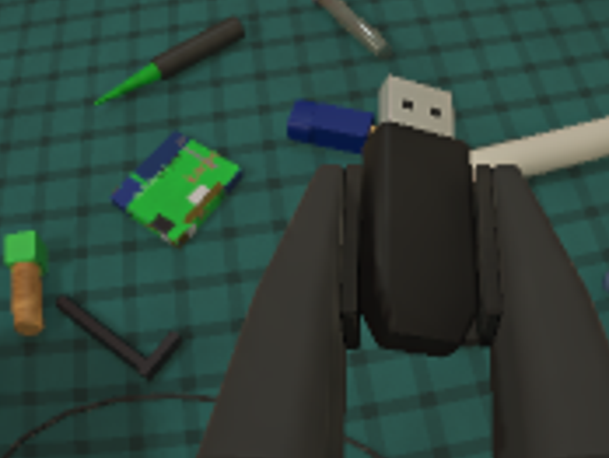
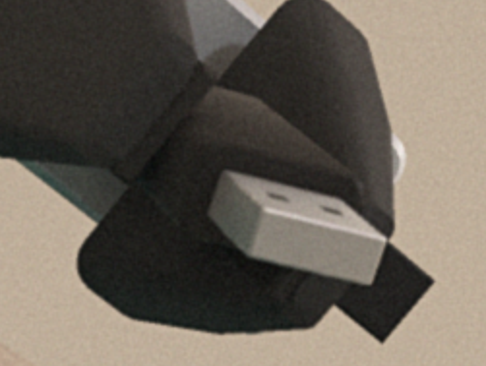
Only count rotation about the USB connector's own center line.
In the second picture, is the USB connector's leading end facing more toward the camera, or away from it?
toward
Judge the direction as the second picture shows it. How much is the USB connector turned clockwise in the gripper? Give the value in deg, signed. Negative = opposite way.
-23
